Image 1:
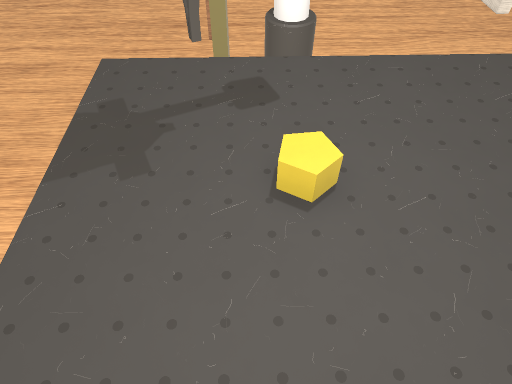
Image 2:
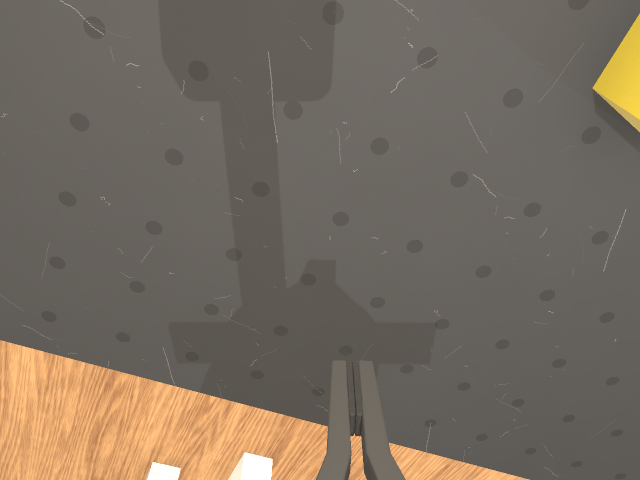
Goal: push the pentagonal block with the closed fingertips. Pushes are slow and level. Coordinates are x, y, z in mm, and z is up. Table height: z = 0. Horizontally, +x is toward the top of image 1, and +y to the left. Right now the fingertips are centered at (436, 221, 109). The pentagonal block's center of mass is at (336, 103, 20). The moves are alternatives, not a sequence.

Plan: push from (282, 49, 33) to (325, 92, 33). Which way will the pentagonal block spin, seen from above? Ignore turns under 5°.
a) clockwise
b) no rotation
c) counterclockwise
b

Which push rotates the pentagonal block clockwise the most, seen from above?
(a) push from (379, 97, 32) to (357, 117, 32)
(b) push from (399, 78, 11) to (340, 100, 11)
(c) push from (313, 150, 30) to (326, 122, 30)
(b)

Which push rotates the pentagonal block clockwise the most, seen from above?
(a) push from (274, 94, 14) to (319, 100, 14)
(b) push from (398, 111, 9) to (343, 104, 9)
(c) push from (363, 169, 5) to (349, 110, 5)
(c)
